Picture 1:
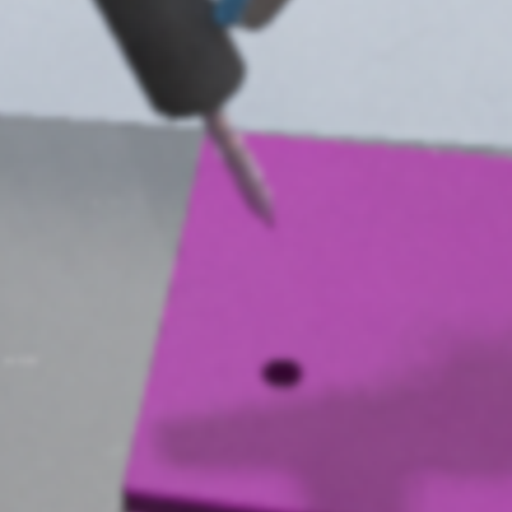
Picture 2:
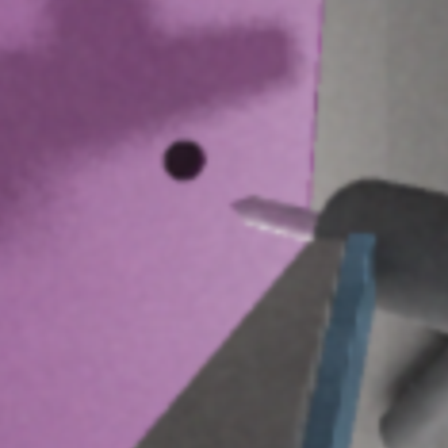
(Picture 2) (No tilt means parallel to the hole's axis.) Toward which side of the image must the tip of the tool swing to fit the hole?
Right
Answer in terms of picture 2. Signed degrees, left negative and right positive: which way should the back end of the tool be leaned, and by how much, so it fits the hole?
-20°
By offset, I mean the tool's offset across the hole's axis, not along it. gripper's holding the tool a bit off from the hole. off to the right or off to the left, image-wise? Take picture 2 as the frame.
to the right
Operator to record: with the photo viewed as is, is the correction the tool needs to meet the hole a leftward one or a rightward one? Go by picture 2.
Leftward
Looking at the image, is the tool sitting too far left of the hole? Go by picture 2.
No
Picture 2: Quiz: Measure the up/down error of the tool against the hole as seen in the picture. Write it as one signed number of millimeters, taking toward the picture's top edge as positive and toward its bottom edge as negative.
-1 mm
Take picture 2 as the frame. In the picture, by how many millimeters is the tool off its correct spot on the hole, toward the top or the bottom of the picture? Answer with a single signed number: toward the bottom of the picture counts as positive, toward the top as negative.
+1 mm
